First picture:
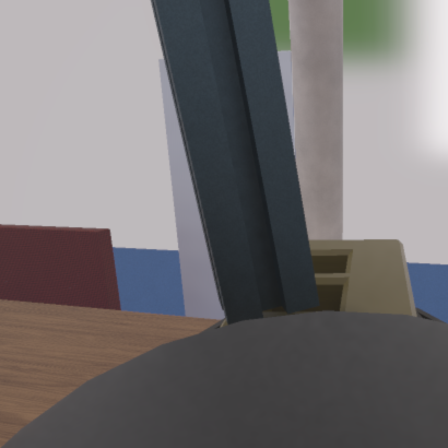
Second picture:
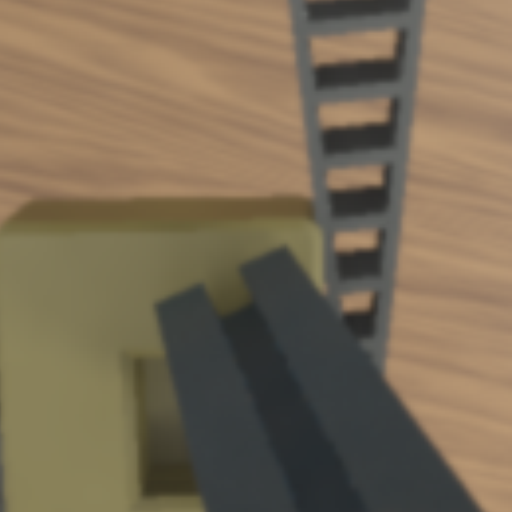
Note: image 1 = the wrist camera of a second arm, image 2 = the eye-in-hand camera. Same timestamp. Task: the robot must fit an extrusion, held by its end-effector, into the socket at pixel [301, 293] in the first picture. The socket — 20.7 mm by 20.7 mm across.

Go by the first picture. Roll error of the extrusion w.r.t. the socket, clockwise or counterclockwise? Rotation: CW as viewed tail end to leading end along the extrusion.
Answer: Counterclockwise

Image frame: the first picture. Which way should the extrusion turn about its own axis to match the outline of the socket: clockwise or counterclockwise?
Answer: Clockwise

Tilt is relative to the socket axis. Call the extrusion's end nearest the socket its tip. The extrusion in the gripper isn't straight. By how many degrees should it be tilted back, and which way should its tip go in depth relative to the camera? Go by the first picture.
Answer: 2°, tip away from the camera

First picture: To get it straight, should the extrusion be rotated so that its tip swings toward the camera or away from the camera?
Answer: Away from the camera

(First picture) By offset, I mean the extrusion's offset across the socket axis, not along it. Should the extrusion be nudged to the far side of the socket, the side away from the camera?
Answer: Yes

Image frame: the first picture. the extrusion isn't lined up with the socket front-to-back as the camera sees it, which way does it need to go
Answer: back, away from the camera

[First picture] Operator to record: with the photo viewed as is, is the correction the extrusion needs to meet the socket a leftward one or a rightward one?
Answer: Rightward
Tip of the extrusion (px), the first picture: x=267, y=302
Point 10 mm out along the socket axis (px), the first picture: x=299, y=256
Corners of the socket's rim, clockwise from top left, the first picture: x=270, y=279, x=343, y=279, x=338, y=308, x=253, y=309
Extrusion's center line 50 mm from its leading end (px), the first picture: x=222, y=79
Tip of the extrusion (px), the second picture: x=249, y=337
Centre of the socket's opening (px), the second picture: x=209, y=428
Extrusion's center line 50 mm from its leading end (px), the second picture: x=290, y=424
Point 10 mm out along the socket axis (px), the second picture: x=205, y=446
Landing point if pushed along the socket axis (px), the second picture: x=250, y=333
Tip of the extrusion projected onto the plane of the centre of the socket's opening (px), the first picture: x=267, y=315
